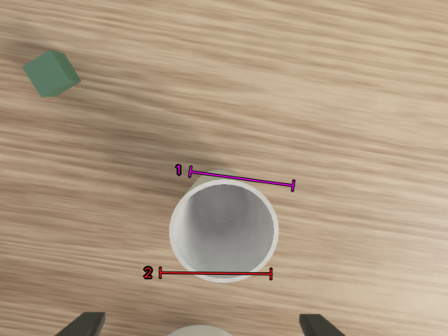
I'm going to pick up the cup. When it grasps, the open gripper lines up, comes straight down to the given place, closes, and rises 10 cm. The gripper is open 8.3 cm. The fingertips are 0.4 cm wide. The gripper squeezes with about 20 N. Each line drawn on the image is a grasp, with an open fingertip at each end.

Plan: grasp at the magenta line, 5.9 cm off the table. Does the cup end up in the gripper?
No.
